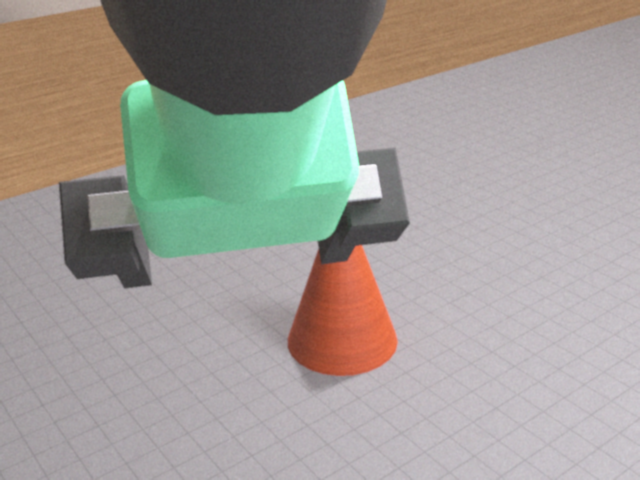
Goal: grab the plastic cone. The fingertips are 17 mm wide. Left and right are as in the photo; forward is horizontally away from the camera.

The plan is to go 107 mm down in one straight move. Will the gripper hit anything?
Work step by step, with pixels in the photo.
Path of the gripper's tip: (235, 255) to (253, 448)
Height above the table: 190 mm to 83 mm
Nothing is in the way.
Answer: No
